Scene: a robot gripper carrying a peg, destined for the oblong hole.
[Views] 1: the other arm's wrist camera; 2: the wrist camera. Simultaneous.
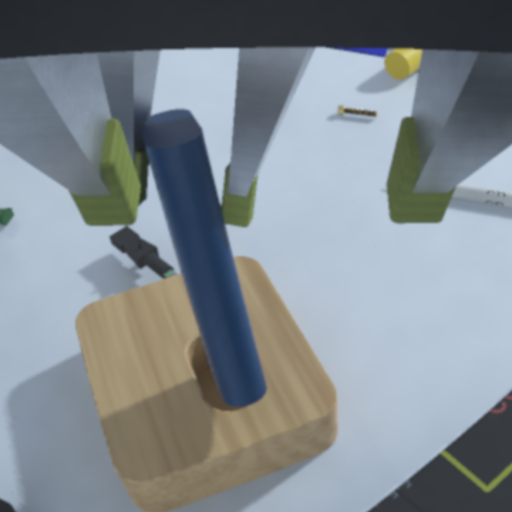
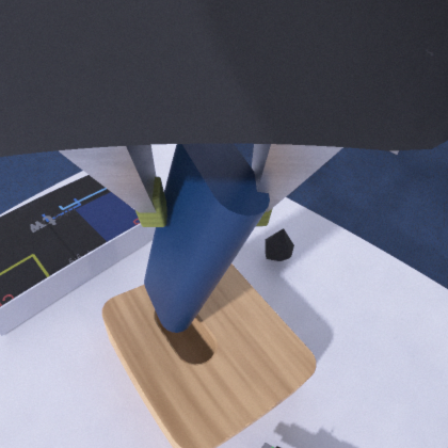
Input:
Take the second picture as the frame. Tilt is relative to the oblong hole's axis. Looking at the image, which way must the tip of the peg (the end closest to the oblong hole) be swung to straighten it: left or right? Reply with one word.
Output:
right

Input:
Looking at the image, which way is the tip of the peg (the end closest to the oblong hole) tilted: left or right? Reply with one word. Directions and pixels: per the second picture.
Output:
left

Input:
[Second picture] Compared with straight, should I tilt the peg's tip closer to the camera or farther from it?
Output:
Closer to the camera.

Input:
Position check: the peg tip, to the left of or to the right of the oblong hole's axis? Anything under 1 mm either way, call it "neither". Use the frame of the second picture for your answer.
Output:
left

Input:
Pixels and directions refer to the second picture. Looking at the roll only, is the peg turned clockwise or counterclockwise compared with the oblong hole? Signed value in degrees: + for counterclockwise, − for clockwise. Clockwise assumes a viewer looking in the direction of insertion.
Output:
-4

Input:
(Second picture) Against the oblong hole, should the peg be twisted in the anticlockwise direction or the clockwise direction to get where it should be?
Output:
anticlockwise

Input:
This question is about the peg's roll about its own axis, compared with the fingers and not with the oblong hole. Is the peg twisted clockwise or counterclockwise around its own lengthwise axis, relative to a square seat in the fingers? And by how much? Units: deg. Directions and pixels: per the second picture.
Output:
counterclockwise, 28°

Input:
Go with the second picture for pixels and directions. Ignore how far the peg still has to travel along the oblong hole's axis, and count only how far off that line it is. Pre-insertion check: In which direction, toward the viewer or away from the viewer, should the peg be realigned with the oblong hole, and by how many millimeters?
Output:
Toward the viewer, 9.4 mm

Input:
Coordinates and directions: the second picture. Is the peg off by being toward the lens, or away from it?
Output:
Away from the lens, 9.4 mm.

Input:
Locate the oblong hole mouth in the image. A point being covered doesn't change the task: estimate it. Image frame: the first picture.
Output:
(221, 368)

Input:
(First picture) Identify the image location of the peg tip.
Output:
(236, 373)

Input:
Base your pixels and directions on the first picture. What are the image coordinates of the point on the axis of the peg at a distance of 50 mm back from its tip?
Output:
(198, 240)

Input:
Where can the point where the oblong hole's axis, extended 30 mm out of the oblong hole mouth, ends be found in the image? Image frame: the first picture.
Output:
(208, 308)

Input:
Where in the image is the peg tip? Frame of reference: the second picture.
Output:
(167, 299)

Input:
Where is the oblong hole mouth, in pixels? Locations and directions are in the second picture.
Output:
(185, 330)

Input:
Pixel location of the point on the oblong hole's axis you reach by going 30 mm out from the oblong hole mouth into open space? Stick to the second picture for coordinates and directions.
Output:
(189, 293)

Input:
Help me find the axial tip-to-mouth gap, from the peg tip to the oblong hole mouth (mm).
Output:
10.5 mm

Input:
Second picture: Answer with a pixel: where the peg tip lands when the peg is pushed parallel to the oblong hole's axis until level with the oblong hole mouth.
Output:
(167, 311)

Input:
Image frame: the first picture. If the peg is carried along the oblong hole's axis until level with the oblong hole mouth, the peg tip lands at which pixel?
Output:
(240, 392)

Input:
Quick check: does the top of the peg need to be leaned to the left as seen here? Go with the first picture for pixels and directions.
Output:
No.

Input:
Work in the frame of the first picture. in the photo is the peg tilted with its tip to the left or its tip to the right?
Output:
right
